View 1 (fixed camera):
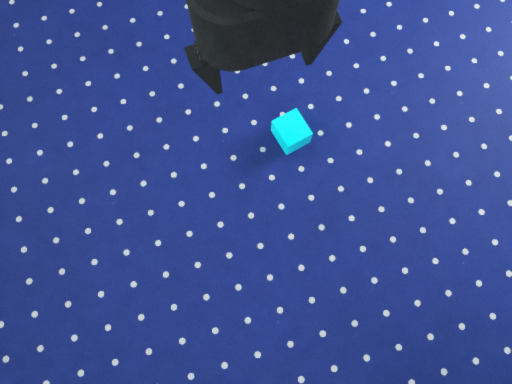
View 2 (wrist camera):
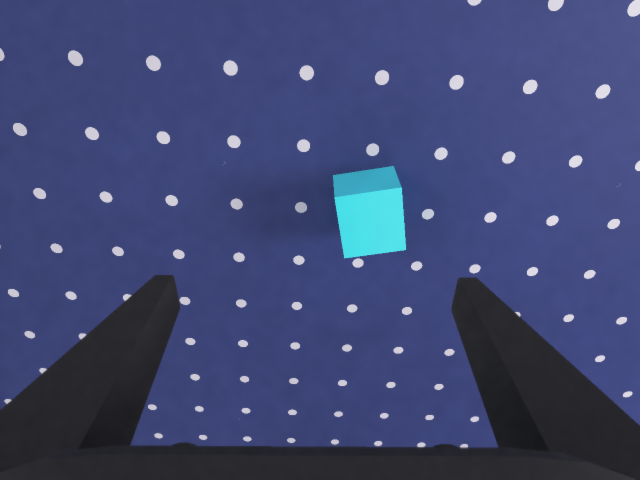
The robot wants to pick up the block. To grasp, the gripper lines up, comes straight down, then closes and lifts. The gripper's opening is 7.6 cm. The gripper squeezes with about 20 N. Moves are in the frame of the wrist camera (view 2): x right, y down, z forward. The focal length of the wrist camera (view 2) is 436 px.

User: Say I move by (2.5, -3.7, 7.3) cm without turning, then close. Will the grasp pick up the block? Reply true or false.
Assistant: false

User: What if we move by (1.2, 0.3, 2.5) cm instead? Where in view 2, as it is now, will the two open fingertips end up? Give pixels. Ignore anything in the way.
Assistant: (238, 290) and (468, 292)

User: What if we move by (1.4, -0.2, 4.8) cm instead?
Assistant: (254, 270) and (451, 272)
